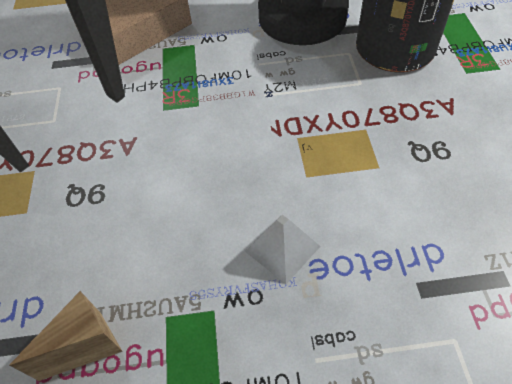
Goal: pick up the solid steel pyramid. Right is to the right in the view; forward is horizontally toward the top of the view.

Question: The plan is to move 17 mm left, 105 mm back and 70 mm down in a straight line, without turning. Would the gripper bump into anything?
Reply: Yes
